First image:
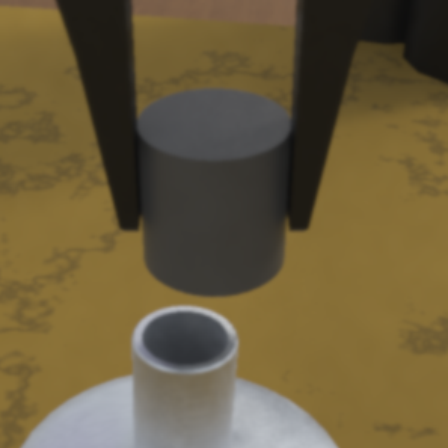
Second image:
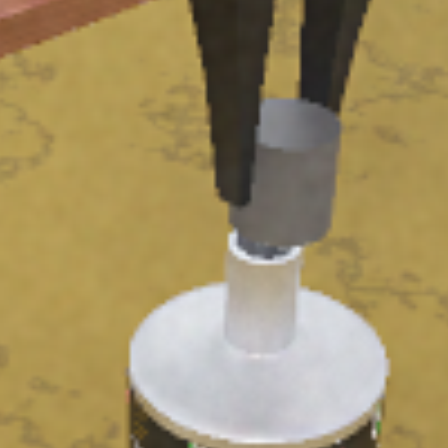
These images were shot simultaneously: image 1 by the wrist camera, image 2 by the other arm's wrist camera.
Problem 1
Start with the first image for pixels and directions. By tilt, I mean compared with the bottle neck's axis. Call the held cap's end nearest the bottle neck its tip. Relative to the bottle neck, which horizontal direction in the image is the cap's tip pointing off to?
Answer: Right
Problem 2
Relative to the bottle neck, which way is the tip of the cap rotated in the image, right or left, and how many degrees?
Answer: Right, 2 degrees
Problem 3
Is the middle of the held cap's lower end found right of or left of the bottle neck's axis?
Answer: Right
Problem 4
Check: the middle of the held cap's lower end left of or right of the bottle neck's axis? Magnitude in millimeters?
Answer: 3 mm right
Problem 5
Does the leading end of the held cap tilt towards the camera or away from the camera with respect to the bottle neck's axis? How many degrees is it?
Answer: 1° away
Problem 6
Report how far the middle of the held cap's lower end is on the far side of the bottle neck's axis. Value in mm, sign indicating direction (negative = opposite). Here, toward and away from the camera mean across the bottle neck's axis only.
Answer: +6
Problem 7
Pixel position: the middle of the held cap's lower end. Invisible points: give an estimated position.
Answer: (214,256)
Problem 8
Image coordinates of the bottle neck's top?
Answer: (185,337)
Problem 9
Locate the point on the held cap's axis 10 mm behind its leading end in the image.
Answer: (214,185)
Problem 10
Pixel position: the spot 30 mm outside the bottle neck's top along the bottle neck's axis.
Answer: (191,114)
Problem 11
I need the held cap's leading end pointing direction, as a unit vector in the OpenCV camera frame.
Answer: [0.00, 0.81, 0.59]
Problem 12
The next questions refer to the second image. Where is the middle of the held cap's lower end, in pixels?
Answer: (279,221)
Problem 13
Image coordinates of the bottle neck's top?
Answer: (265,241)
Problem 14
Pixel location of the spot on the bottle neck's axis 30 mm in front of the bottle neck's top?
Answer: (275,87)
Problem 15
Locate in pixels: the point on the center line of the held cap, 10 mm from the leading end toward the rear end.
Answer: (284,168)
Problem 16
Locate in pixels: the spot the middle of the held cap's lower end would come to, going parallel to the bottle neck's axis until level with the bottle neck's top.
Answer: (277,262)
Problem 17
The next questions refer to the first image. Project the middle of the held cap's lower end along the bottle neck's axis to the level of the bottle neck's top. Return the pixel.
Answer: (211,310)
